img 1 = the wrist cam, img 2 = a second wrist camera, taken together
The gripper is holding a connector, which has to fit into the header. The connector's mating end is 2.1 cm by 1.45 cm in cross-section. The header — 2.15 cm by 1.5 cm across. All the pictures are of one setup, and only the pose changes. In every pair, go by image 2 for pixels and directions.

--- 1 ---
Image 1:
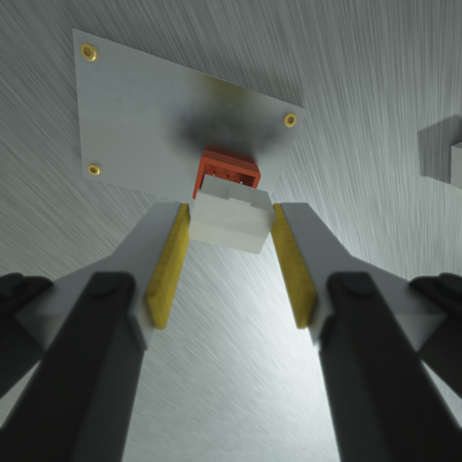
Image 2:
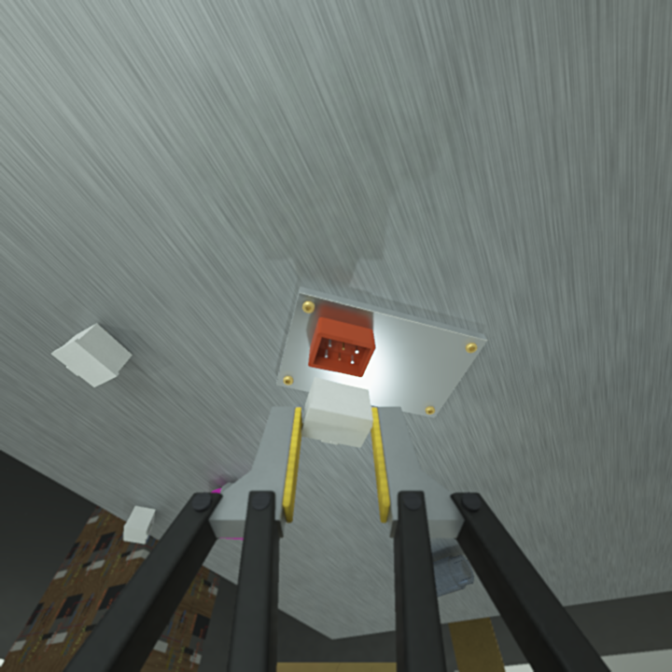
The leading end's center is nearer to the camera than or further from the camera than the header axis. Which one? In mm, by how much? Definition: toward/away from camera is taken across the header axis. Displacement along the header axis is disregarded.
Further, 2.7 mm
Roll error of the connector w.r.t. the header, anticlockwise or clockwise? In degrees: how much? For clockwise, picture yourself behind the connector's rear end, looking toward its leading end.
0 deg
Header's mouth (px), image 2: [341, 356]

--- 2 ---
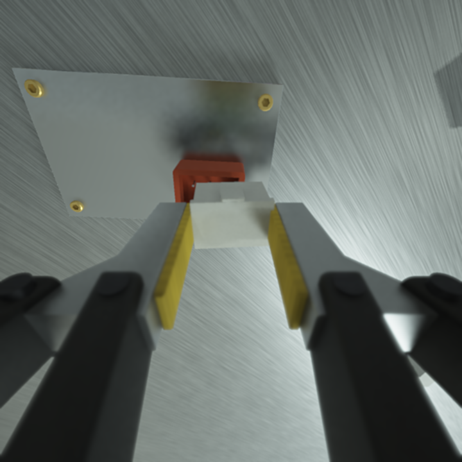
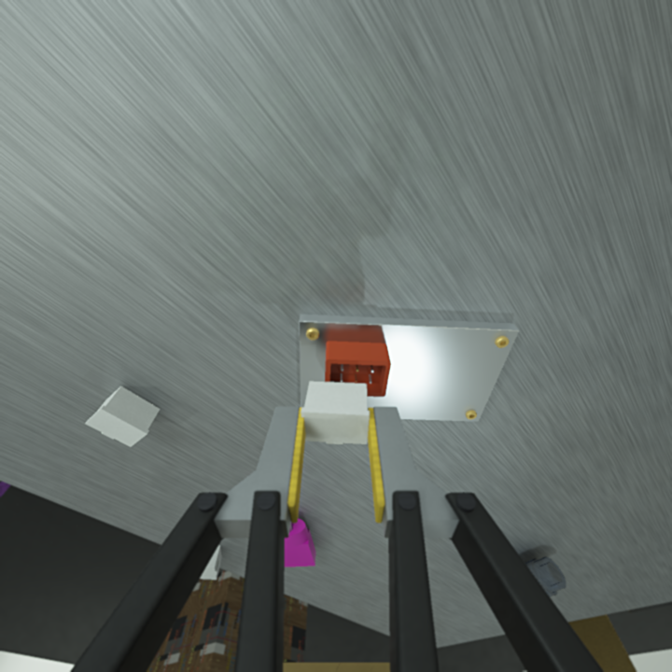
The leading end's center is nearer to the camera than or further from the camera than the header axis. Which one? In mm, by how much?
Further, 0.9 mm
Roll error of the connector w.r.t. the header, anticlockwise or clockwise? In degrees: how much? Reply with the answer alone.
Anticlockwise, 3 deg
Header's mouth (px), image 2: [356, 379]

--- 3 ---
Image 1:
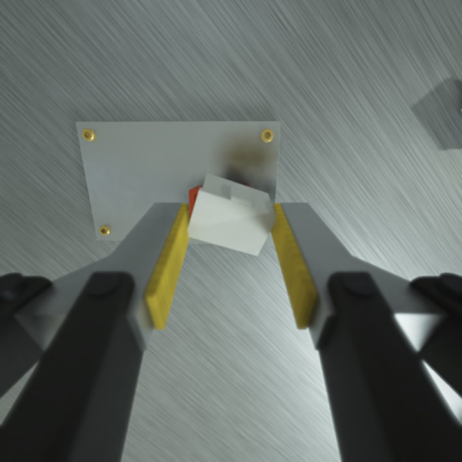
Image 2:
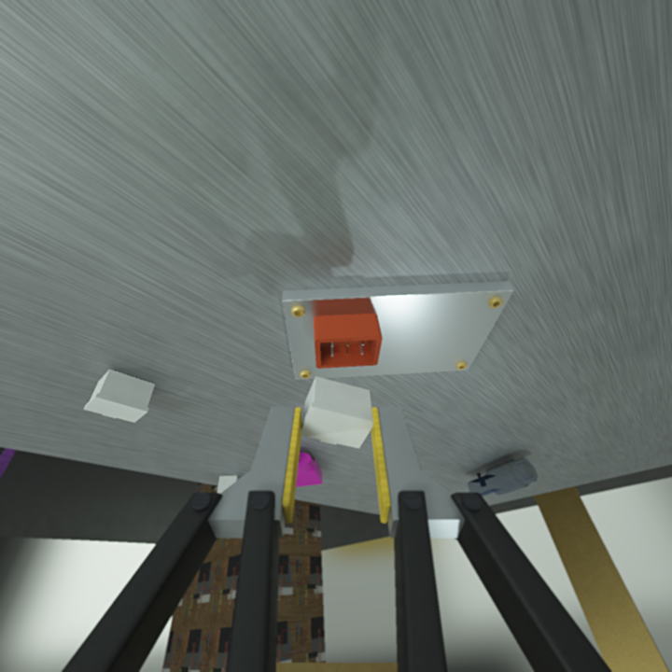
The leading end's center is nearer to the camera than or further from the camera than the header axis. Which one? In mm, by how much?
Further, 6.6 mm
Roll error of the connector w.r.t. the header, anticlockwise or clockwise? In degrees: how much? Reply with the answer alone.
Clockwise, 19 deg
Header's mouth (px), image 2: [347, 353]
